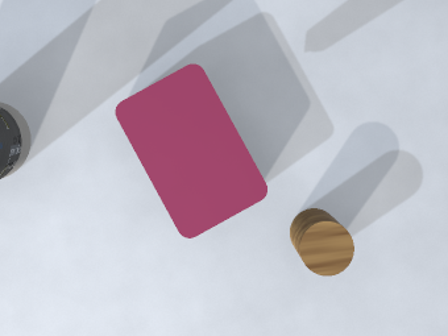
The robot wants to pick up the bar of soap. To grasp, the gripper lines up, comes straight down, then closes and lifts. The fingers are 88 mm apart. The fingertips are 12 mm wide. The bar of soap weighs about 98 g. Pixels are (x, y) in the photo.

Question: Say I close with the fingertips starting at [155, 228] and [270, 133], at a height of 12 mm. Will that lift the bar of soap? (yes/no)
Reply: yes
